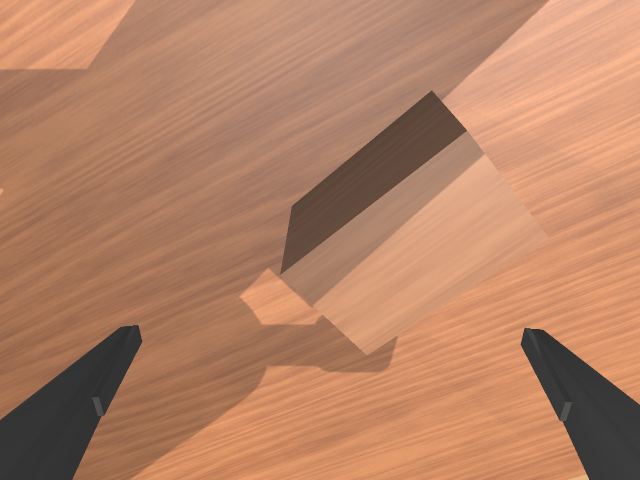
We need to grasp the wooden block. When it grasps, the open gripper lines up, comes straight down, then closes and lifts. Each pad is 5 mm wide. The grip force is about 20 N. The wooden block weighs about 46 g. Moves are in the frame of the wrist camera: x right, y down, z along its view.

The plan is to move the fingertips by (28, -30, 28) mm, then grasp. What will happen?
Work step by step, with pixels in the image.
Open fingertips: (271, 212) and (578, 213)
Their height above the table: 13 mm
Way in: clear.
The fingers overlap it by 28 mm from their tips.
Width at the pads: 44 mm
Once gripped, the pads press on it about 25° from head-on.
Weight: about 46 g
Center of mass: (400, 219), 3 mm horizontally from the middle of where it's gripped
The pads can hold that.
Answer: It's held firmly, and lifts cleanly.
